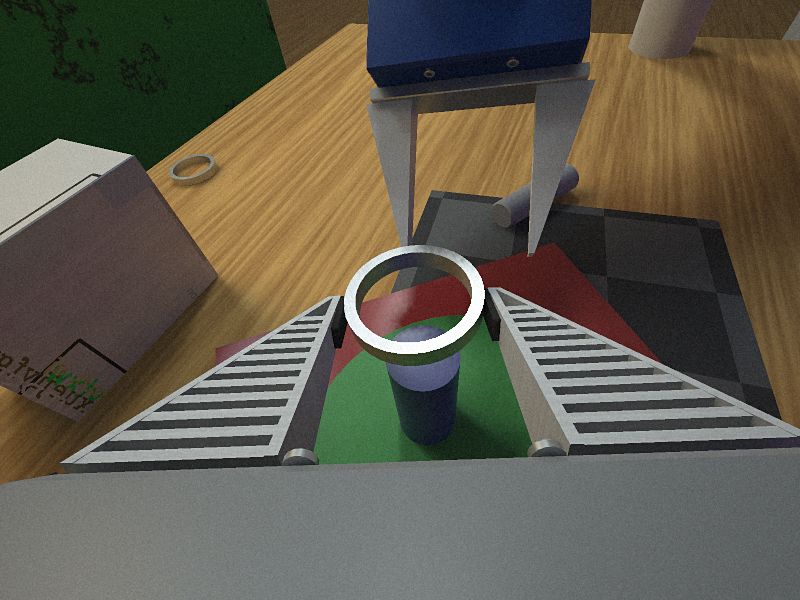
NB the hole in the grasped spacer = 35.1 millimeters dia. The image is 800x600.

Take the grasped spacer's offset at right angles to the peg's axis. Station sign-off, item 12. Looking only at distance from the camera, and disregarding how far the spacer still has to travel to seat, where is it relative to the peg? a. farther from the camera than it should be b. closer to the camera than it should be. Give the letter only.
a
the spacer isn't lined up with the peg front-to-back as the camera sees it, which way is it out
back, away from the camera
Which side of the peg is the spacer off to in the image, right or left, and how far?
Left, 1 mm
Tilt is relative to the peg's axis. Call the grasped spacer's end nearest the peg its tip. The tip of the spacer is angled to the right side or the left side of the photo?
It is angled to the right side.
